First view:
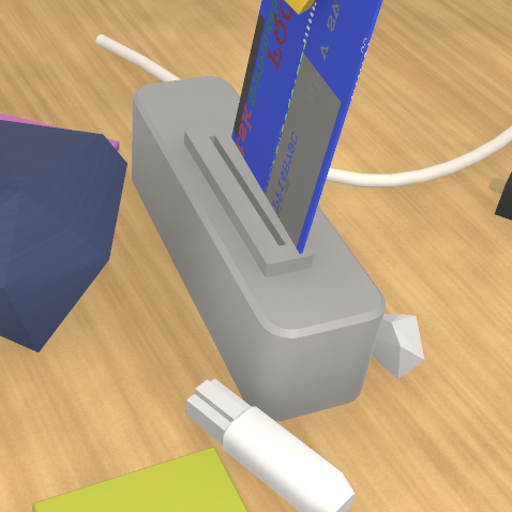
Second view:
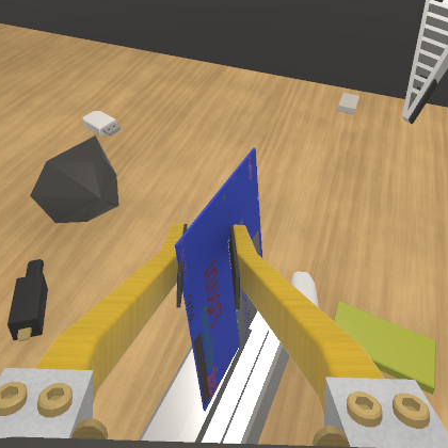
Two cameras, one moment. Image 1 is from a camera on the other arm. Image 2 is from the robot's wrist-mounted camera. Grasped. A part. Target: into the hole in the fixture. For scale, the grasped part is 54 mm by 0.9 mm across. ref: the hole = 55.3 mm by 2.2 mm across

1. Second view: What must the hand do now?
Tilt the part's rear end 5 deg right and 3 deg toward the camera, pivoting on its tip. Roll it 2 deg counterclockwise, as seen from its rear end. Shift the part 6.0 mm left and 11.9 mm toward the camera. Then slide it straight in.
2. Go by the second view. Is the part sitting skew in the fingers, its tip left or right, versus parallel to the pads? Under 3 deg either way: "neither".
right
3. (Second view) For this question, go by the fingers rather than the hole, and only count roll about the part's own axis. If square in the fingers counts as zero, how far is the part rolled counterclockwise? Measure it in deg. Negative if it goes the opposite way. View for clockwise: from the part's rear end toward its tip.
-31
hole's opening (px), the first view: [244, 186]
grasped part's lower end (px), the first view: [264, 191]
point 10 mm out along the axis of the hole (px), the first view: [248, 159]
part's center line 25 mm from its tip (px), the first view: [284, 116]
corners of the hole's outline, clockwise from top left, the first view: [208, 136], [215, 135], [285, 244], [278, 245]
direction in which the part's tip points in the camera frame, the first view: [-0.16, 0.72, 0.67]
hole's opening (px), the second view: [222, 388]
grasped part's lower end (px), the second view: [237, 347]
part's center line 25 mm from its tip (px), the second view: [233, 308]
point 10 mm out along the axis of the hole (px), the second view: [222, 375]
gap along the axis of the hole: 8.1 mm
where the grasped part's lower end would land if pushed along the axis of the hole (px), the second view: [237, 358]
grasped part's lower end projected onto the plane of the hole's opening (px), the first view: [261, 214]
